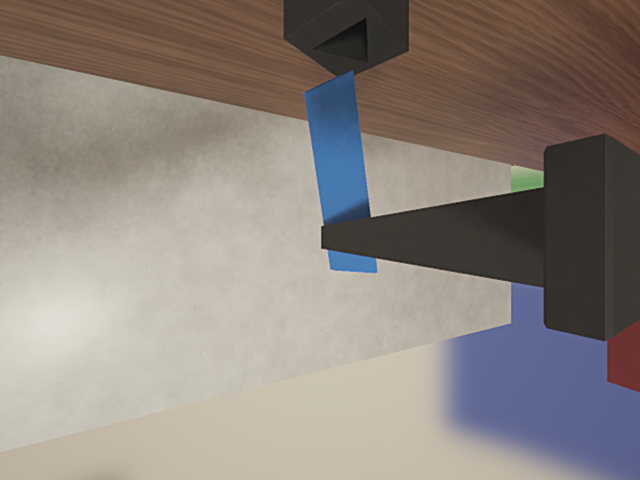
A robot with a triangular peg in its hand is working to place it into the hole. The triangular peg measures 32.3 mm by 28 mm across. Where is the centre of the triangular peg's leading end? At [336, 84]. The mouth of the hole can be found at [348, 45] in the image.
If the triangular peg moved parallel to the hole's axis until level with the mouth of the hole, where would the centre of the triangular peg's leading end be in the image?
[336, 53]

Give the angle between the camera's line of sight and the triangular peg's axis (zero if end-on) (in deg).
71°

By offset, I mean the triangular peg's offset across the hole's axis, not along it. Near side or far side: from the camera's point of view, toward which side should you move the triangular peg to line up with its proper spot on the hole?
Near side

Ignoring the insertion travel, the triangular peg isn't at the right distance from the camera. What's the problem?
It's too far from the camera.

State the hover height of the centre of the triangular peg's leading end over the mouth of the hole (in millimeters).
16.8 mm

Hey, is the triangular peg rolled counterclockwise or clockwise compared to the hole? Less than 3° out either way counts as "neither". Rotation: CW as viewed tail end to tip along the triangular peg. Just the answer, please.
neither

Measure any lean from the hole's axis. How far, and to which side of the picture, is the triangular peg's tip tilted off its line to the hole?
8° to the left

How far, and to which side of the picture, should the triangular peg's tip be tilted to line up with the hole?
8° to the right

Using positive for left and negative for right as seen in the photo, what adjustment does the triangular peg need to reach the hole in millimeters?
-6.0 mm

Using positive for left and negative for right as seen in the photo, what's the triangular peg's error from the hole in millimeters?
+6.0 mm

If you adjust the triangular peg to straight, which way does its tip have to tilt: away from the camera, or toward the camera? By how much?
Away from the camera, 9 degrees

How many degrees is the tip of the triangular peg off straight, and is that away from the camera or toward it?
9°, toward the camera

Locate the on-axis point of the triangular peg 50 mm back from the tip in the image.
[349, 177]

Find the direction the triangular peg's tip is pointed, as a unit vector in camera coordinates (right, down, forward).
[-0.15, -0.98, -0.15]
